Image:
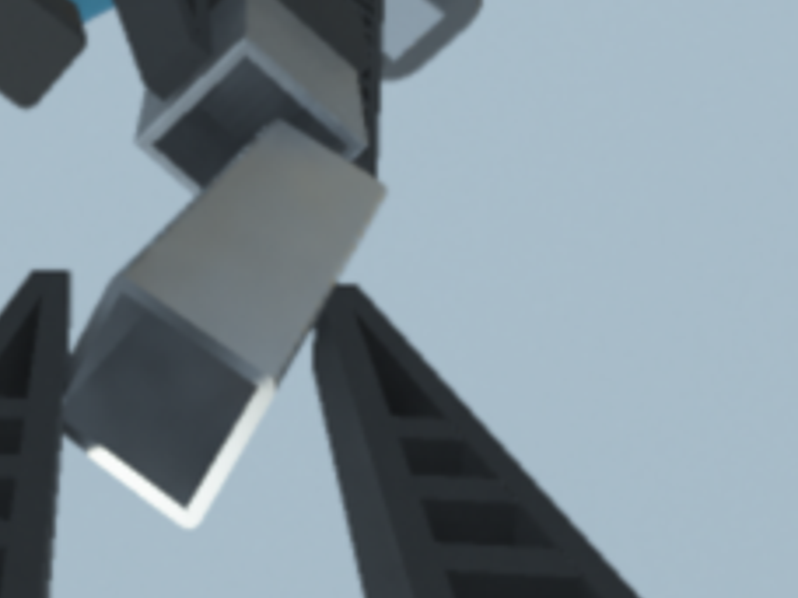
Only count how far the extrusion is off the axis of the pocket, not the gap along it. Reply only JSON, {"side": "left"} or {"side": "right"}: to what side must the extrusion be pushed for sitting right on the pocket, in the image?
{"side": "left"}

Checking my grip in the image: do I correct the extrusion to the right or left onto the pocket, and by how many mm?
Left, 5.9 mm

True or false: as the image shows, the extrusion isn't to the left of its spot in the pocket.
True

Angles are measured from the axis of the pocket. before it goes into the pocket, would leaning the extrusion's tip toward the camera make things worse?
no

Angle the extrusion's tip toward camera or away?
toward

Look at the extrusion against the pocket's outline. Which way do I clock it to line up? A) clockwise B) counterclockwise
A

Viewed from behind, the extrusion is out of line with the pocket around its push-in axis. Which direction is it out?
Counterclockwise

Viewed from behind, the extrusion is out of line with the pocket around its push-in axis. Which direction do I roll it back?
Clockwise

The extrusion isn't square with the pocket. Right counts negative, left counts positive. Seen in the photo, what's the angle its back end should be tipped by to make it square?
-15°

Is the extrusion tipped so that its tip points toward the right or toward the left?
Its tip points toward the right.

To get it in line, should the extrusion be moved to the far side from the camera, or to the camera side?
To the camera side, 5.2 mm.

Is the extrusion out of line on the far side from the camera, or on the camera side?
On the far side from the camera, 5.2 mm.

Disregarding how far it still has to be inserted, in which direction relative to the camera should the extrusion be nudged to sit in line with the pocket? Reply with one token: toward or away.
toward

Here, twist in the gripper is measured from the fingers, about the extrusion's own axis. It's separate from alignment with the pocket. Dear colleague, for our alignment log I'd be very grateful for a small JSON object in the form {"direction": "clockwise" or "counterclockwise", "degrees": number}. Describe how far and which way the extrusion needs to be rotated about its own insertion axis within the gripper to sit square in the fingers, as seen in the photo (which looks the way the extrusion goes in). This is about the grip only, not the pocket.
{"direction": "counterclockwise", "degrees": 25}

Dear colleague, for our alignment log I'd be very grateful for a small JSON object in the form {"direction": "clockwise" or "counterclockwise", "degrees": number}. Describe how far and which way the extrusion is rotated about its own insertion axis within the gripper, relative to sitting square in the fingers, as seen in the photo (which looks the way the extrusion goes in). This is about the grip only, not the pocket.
{"direction": "clockwise", "degrees": 25}

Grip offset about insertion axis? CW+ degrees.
+25°
